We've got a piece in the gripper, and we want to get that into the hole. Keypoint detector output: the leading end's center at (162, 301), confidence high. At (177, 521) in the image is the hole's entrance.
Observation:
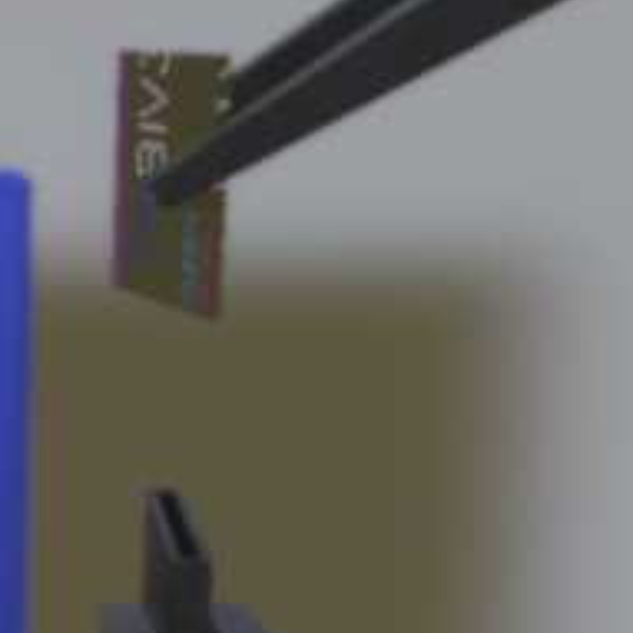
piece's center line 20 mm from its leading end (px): (168, 149)
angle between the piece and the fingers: 58°
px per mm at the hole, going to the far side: 2.7
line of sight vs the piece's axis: 78°
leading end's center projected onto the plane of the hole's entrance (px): (154, 507)
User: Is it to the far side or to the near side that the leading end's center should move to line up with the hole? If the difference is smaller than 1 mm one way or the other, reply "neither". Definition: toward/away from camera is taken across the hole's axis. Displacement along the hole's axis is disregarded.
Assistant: near side
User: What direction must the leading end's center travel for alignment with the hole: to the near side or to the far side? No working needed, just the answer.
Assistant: near side
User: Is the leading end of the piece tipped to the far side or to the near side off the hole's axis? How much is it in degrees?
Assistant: 0°
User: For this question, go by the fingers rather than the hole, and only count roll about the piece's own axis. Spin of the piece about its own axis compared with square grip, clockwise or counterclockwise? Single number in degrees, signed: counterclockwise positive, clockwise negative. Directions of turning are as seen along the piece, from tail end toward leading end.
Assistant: 24
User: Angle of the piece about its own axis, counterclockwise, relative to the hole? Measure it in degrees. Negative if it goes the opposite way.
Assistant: 24
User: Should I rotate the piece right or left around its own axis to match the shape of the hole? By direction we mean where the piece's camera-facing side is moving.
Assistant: left
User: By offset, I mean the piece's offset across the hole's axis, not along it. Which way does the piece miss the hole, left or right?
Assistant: left
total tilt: 0°
